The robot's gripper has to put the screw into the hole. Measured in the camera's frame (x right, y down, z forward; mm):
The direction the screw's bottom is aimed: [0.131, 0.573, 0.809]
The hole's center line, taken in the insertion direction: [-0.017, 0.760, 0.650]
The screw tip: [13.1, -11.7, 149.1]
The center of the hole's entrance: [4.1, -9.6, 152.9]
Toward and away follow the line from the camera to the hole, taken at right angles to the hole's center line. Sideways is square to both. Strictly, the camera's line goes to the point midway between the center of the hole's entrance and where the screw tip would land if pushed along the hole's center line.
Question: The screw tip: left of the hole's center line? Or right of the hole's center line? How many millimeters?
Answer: right, 9.0 mm
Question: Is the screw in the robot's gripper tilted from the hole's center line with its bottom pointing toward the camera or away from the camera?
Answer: away
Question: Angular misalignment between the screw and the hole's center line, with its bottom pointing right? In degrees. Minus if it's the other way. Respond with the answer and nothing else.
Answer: 7
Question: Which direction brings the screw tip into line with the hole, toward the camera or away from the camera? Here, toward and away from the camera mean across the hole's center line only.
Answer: away
